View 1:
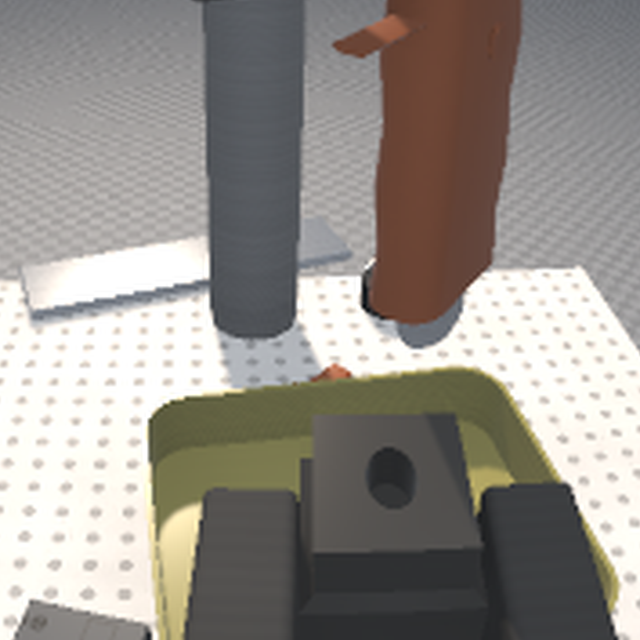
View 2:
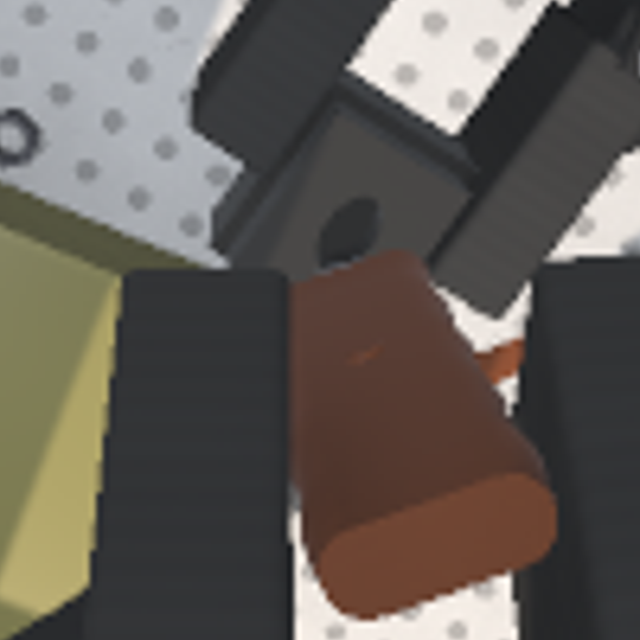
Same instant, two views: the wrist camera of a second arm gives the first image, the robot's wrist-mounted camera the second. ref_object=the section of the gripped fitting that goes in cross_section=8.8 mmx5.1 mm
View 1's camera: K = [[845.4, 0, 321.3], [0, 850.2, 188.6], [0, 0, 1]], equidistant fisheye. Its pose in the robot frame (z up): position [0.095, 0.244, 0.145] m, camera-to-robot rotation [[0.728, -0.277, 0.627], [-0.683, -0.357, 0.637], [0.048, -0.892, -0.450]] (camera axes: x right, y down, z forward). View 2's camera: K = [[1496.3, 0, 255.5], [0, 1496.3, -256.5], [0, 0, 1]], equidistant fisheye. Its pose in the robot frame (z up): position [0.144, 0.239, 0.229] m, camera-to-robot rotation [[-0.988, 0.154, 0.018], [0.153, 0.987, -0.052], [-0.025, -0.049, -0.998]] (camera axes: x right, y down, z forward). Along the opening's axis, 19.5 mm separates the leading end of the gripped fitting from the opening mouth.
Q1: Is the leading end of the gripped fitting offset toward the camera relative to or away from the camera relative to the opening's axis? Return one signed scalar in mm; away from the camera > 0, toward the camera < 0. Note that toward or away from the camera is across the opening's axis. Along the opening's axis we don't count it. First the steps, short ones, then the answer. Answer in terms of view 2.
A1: View 2: tip at [342, 285], opening at [349, 234]
View 1: tip at [428, 326], opening at [391, 477]
Let g be the gap along the axis, d the offset away from view 2's camera, and s the offset to the right in view 2
s ≈ -1.7 mm
In view 2 it looks 4.4 mm out along the axis: 0.31 g + 0.95 d + 0.02 s = 4.4
In view 1 it looks 13.8 mm out along the axis: 0.7 g + 0.43 d - 0.57 s = 13.8
Solving: g = 19.3 mm, d = -1.6 mm
So: -1.6

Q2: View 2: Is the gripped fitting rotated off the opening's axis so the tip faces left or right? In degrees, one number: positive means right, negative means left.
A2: -3

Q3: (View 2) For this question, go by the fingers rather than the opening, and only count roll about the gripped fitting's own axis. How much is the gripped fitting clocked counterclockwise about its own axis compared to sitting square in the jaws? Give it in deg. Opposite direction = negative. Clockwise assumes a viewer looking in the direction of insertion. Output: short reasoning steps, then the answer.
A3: Across its tip, its midline runs from [304, 298] to [379, 272]
Square in the fingers, that would run from [302, 287] to [381, 284]
So it's rolled about 19° counterclockwise
So: +19

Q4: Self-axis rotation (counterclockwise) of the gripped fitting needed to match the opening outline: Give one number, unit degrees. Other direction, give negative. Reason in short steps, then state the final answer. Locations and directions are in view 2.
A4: Across its tip, its midline runs from [304, 298] to [379, 272]
Matched to the opening, that would run from [320, 317] to [364, 253]
So it's rolled about 37° clockwise
So: +37

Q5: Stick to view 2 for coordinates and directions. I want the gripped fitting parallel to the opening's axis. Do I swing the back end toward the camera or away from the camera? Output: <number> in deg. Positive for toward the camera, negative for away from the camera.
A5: -3

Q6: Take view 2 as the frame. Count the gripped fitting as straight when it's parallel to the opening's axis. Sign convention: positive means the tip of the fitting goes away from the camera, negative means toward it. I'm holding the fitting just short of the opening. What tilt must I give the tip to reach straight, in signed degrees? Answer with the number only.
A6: -3
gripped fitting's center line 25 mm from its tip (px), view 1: [452, 66]
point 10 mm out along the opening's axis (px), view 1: [396, 405]
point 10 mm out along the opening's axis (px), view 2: [356, 265]
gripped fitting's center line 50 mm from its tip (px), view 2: [428, 520]
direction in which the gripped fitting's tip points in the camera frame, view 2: [-0.04, 0.08, 1.00]
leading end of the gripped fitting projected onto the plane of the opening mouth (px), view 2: [329, 221]
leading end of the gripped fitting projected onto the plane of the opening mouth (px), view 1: [414, 477]

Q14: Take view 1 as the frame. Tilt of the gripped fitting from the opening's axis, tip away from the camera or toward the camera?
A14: away

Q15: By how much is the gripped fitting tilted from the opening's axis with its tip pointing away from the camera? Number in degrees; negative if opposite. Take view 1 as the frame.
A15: +4
